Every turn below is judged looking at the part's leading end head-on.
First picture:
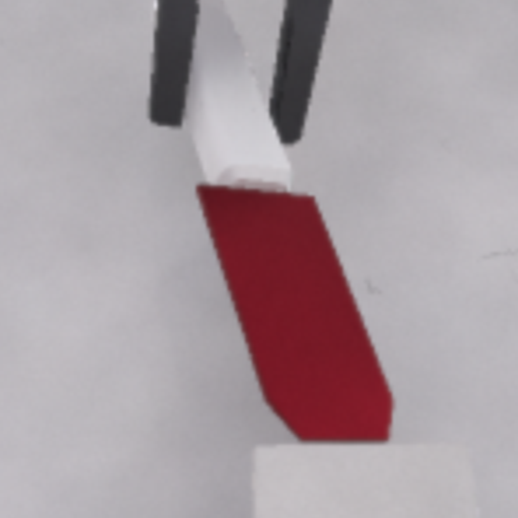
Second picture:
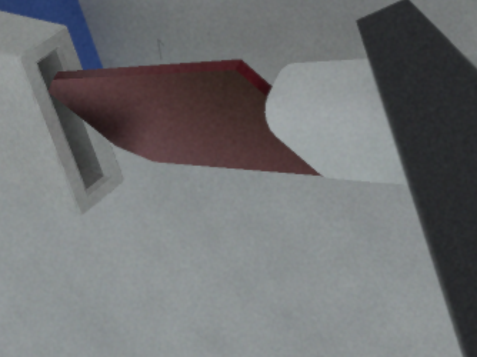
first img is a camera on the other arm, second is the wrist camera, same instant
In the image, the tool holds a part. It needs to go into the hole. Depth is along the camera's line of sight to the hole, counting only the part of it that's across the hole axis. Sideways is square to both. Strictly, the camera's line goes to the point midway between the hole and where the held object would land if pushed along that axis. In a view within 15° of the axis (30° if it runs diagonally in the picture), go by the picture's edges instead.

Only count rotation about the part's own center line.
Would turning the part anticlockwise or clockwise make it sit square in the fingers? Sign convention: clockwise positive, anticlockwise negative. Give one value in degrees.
-10.3
